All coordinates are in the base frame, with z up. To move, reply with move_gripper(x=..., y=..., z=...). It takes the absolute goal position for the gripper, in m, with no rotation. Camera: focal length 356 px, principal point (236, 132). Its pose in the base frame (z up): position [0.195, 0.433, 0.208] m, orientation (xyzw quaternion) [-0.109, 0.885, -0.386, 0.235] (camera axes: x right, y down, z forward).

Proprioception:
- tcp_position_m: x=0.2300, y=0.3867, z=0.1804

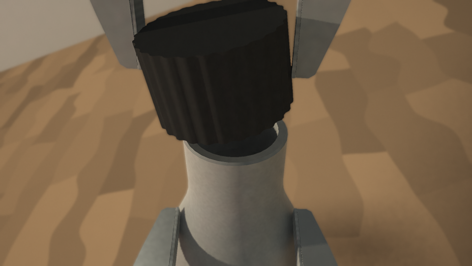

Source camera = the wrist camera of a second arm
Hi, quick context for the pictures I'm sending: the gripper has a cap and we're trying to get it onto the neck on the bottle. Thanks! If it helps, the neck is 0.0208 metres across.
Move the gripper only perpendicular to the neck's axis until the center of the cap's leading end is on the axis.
move_gripper(x=0.2283, y=0.3864, z=0.1798)
